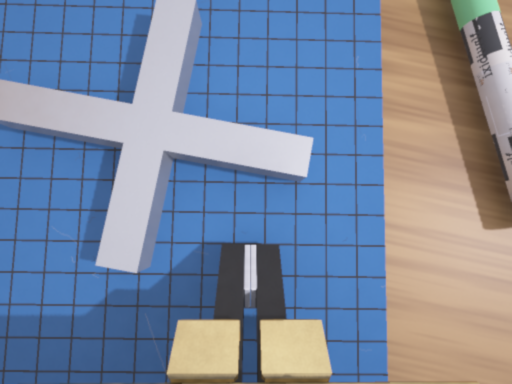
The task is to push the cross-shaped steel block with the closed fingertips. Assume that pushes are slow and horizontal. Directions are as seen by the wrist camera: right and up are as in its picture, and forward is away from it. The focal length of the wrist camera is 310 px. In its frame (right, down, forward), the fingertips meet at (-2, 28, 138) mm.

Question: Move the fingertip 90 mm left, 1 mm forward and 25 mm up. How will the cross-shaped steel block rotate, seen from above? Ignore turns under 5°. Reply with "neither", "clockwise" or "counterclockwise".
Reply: clockwise

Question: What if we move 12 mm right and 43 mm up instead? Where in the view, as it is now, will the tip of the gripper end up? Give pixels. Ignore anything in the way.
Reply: (277, 157)

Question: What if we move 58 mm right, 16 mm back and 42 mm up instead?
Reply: (396, 155)
